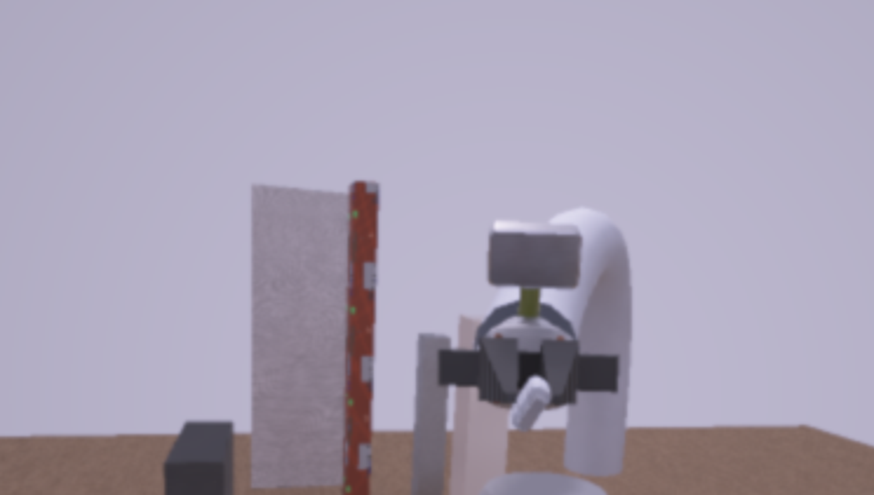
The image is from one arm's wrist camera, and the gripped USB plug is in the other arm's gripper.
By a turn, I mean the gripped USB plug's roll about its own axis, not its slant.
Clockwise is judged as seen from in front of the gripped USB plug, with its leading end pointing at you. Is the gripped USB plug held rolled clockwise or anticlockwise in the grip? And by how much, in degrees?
Clockwise, 32 degrees
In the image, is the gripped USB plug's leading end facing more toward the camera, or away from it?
Toward
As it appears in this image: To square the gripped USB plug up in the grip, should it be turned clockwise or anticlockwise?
Anticlockwise
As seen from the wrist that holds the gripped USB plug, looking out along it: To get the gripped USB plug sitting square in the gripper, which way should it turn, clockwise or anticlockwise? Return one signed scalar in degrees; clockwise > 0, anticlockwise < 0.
32
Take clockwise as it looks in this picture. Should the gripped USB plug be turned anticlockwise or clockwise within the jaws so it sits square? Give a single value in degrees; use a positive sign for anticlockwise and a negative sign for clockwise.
32
